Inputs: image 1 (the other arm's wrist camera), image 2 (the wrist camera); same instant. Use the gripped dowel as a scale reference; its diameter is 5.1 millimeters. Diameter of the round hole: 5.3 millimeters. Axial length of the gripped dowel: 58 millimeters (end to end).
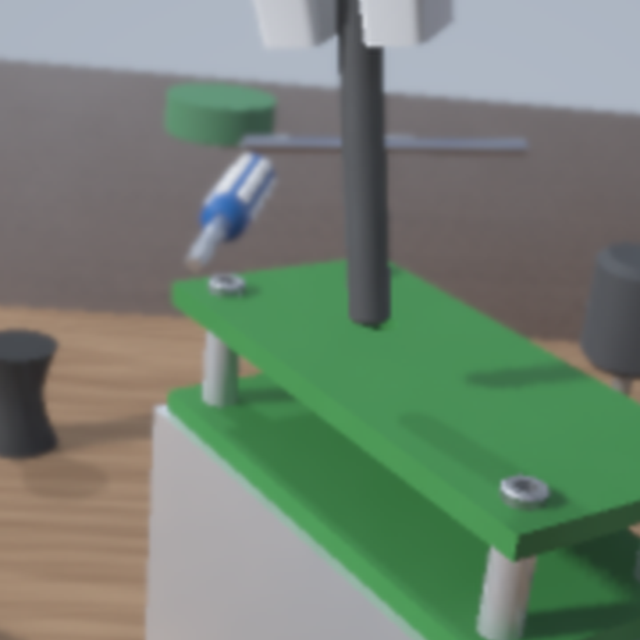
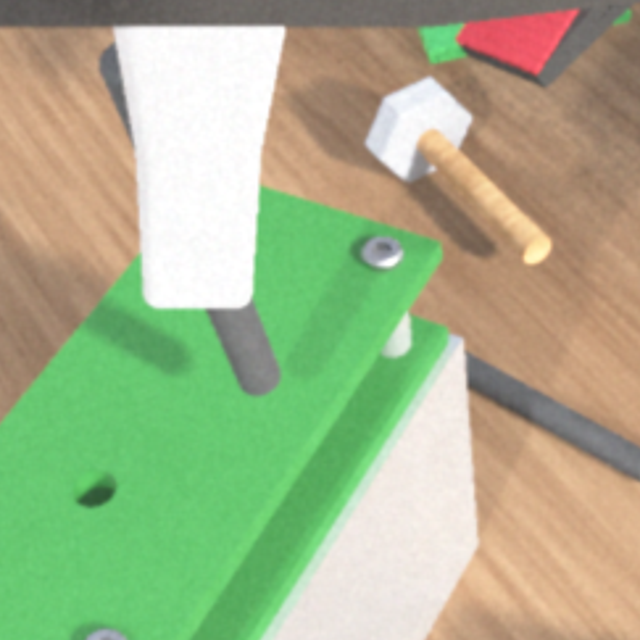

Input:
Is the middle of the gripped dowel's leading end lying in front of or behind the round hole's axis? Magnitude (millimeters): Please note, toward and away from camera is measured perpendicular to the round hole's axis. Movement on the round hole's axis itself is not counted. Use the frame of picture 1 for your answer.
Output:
In front, 21.8 mm

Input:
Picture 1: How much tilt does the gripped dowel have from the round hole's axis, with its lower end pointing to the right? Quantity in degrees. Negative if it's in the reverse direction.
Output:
8.4

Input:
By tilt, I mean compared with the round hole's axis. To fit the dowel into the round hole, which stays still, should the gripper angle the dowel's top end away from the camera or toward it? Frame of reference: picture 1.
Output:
Angle the top end 7.6 degrees toward the camera.

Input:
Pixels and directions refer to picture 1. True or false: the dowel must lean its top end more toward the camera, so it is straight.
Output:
True

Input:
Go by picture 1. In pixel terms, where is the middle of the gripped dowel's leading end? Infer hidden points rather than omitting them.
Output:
(370, 321)

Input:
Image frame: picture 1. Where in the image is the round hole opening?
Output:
(378, 323)

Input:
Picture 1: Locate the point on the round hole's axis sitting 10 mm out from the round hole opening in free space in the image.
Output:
(386, 252)

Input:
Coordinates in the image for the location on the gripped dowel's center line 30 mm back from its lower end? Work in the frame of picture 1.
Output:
(360, 56)

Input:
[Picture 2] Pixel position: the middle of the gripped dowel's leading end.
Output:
(260, 378)

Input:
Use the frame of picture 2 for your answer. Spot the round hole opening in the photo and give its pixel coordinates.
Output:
(94, 488)

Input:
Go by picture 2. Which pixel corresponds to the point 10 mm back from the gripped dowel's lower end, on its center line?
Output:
(242, 335)

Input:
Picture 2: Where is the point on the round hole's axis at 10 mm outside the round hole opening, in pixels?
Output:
(75, 436)

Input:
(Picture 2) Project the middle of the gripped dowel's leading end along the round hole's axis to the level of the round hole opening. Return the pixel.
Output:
(270, 425)

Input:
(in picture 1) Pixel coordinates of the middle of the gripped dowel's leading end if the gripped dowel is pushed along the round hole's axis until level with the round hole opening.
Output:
(362, 388)
